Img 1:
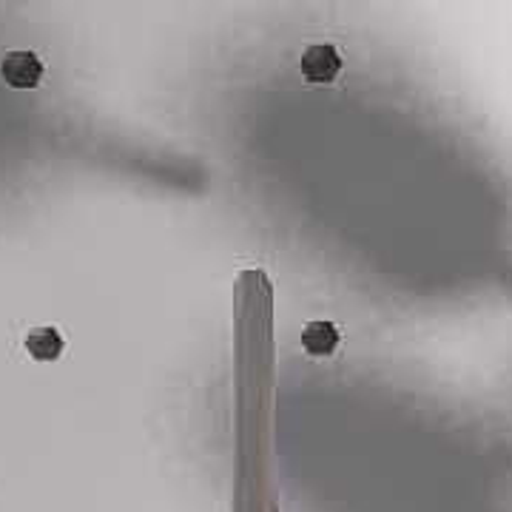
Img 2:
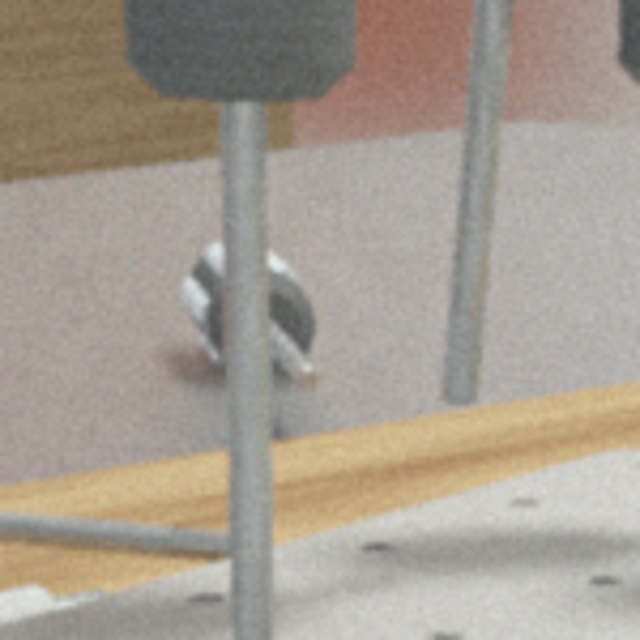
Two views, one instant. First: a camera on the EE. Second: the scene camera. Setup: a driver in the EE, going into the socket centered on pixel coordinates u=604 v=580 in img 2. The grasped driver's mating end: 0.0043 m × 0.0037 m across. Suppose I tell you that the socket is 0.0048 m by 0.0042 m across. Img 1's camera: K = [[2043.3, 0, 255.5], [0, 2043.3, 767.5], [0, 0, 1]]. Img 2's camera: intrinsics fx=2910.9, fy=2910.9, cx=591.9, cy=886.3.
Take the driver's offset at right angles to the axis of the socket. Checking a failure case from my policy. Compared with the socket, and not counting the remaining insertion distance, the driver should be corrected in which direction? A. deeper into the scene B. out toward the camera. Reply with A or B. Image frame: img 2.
B
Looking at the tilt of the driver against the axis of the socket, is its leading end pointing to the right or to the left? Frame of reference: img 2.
left
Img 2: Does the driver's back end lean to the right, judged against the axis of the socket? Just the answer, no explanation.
yes
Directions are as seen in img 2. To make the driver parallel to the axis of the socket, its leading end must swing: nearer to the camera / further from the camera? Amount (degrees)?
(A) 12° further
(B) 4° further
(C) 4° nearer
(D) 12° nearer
C
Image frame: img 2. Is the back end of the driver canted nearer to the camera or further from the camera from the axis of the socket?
nearer
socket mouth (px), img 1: x=320, y=338
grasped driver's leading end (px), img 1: x=252, y=284
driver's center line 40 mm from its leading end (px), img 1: x=254, y=485
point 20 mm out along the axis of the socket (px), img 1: x=326, y=408
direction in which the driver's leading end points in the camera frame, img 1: [-0.01, -0.65, 0.76]
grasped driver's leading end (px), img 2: x=459, y=402
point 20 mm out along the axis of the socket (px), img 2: x=607, y=410
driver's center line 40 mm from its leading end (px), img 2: x=490, y=46
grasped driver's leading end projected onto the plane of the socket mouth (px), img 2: x=458, y=576
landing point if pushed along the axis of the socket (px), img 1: x=251, y=218
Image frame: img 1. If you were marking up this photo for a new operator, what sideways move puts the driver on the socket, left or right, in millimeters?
Right, 7.3 mm
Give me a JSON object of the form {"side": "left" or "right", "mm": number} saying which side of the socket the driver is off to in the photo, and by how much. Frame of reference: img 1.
{"side": "left", "mm": 7.3}
